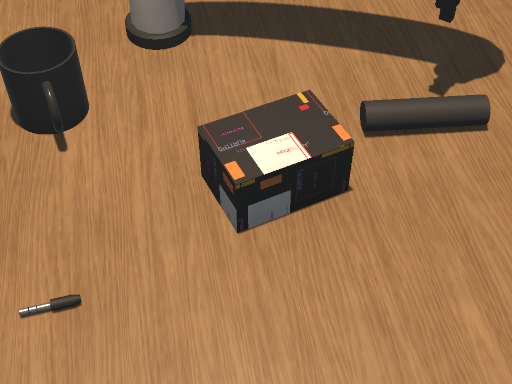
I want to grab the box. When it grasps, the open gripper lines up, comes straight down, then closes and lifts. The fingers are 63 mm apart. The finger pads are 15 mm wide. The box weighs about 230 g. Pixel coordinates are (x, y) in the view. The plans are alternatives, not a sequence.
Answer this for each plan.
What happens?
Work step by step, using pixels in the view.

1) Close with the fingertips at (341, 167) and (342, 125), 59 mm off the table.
Way in: clear.
The fingers overlap it by 16 mm from their tips.
They meet a corner or a slope.
That's too steep for friction to hold.
Answer: It slips out as the fingers close.

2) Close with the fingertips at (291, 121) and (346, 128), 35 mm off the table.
Way in: a finger hits the box at (292, 95).
Answer: A finger hits the box on the way in.
